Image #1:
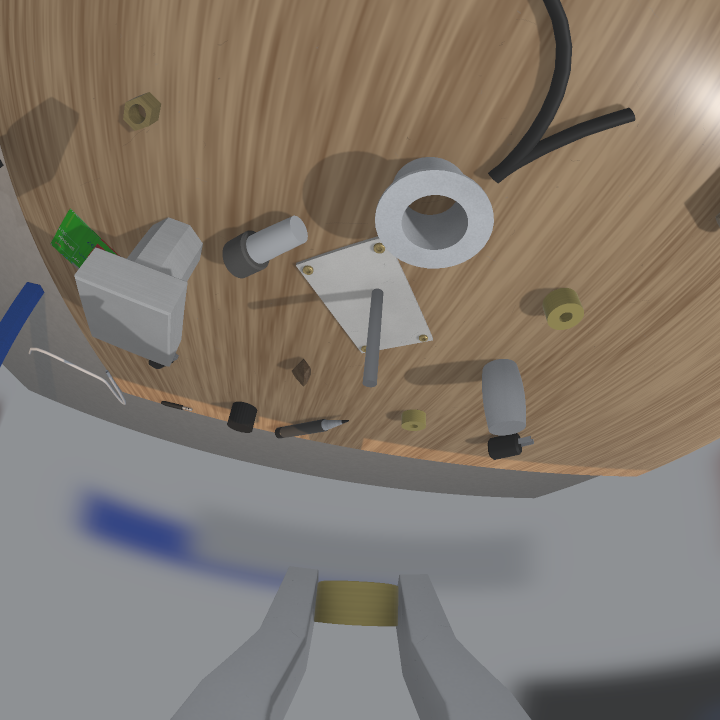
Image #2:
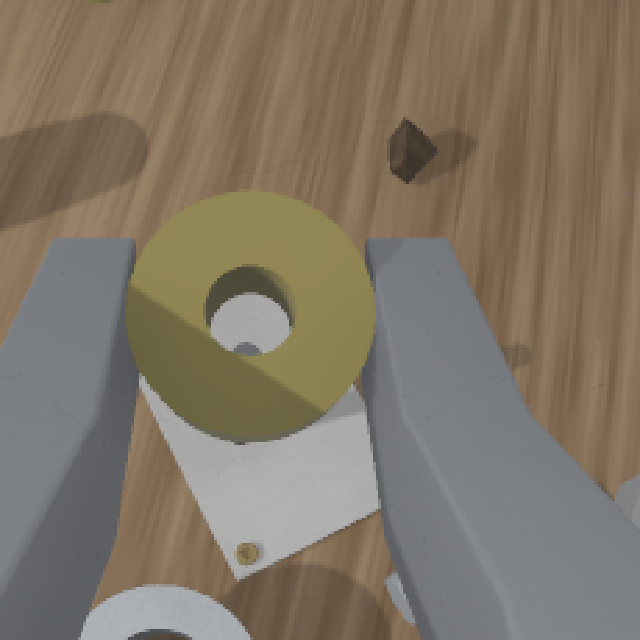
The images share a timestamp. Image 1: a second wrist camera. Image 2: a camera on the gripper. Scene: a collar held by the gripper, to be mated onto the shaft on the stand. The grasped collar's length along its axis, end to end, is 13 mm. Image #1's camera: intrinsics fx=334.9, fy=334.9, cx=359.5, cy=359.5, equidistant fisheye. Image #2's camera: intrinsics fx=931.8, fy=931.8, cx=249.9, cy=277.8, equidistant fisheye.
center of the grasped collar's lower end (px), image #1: (358, 585)
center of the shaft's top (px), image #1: (369, 383)
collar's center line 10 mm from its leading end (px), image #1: (356, 615)
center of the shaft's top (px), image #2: (246, 357)
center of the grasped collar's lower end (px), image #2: (250, 332)
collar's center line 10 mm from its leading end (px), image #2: (250, 316)
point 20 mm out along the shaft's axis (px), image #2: (248, 323)
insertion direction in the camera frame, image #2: [-0.03, 0.42, 0.91]
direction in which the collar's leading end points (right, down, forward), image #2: [0.00, 0.23, 0.97]
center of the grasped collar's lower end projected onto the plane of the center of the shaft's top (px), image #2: (237, 492)
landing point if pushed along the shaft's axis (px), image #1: (378, 349)
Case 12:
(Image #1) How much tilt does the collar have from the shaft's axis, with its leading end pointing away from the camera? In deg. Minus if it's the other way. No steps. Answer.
+11
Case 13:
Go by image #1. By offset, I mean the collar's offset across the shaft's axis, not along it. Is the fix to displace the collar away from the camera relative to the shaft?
Yes
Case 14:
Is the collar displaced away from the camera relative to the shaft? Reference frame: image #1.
No
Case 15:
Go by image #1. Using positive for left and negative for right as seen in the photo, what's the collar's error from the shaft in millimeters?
-2.8 mm
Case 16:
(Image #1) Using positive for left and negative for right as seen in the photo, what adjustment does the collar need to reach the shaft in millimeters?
+2.8 mm
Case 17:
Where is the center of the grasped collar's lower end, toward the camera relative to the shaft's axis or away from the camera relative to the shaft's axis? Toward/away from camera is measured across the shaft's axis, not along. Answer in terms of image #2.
toward
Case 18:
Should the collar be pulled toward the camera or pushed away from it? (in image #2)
pushed
